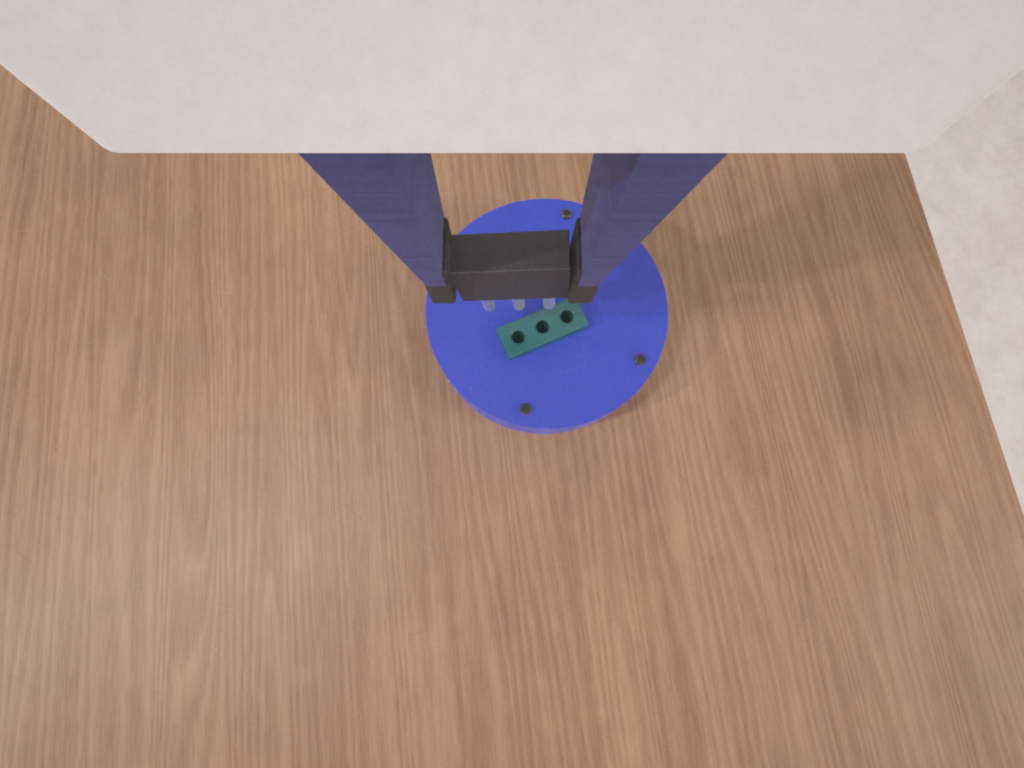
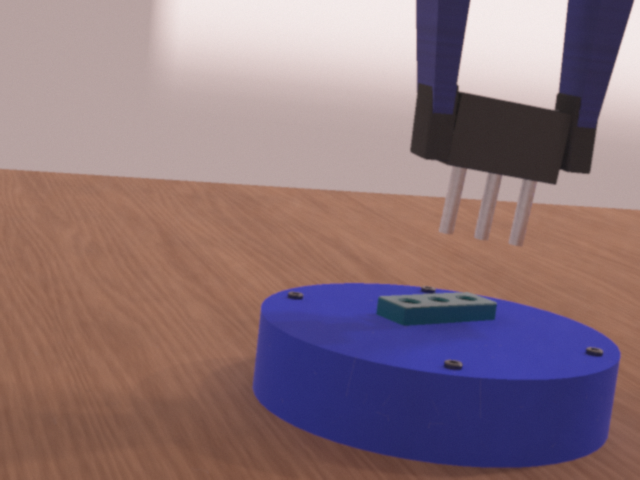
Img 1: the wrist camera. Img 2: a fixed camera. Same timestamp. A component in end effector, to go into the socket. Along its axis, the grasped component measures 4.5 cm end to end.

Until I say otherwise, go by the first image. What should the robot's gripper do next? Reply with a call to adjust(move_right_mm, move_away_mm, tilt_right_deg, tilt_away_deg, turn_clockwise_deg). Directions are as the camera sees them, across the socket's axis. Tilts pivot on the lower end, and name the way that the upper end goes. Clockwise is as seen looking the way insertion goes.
adjust(11.1, -0.2, 5, 1, -24)
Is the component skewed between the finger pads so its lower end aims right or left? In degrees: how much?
Right, 5.1 degrees
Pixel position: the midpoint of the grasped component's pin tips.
(519,304)
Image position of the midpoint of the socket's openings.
(542,326)
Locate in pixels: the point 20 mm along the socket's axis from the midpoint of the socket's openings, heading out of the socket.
(546,309)
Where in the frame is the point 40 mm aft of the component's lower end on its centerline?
(510,258)
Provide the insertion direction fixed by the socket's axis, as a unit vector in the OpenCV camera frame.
[0.00, 0.19, 0.98]
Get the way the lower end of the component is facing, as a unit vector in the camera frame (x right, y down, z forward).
[0.09, 0.18, 0.98]
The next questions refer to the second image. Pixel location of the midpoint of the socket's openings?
(438,299)
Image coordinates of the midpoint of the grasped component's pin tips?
(480,238)
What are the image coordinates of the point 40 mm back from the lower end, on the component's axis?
(507,116)
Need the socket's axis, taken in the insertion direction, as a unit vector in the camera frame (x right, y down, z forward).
[-0.11, 0.98, 0.17]
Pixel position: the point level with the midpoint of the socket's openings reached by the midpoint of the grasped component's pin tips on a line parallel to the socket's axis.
(472,302)
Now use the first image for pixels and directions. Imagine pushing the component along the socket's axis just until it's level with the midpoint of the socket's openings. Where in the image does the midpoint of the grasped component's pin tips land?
(518,322)
